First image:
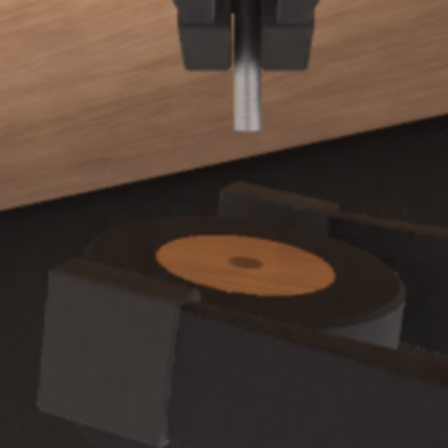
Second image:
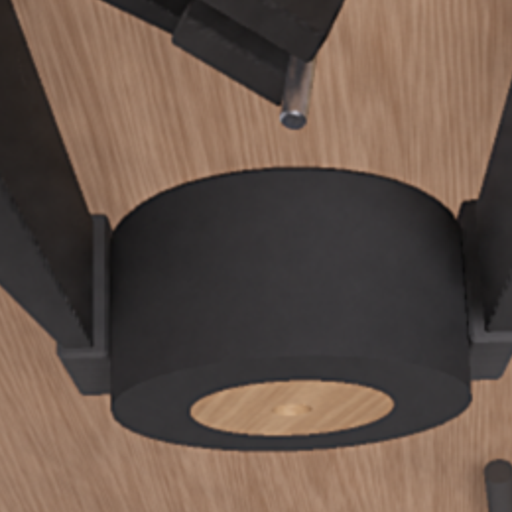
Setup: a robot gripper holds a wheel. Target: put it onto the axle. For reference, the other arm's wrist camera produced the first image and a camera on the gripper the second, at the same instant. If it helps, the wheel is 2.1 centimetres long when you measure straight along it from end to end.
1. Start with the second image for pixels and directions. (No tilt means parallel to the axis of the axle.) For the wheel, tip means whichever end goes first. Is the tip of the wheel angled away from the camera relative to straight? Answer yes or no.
no
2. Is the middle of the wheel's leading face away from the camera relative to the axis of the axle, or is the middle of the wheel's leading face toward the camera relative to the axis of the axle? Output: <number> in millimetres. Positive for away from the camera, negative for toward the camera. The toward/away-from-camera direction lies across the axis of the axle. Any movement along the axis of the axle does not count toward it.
1.1
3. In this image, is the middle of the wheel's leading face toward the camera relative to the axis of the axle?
no
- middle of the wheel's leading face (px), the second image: [285, 239]
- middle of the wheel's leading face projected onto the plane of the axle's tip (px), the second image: [302, 129]
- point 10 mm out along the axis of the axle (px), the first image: [249, 210]
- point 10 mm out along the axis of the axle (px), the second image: [282, 186]
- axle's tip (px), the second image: [293, 122]
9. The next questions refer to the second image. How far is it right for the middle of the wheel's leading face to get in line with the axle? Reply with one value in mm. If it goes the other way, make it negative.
-1.4
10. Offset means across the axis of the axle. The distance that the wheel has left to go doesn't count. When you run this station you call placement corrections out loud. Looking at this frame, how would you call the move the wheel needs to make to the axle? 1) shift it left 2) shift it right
1
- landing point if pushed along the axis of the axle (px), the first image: [243, 132]
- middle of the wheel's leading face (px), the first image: [246, 263]
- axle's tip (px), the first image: [248, 132]
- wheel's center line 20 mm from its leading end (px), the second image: [291, 398]
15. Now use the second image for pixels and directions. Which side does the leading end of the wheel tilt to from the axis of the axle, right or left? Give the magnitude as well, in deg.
left, 10 degrees
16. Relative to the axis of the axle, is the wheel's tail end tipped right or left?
right
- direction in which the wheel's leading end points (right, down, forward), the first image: [0.12, -0.97, -0.23]
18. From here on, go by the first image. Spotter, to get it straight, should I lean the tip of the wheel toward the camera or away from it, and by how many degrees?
Away from the camera, 14°
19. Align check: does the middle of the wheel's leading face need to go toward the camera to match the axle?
yes
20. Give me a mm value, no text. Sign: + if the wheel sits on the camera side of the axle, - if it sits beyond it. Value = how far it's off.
-1.6
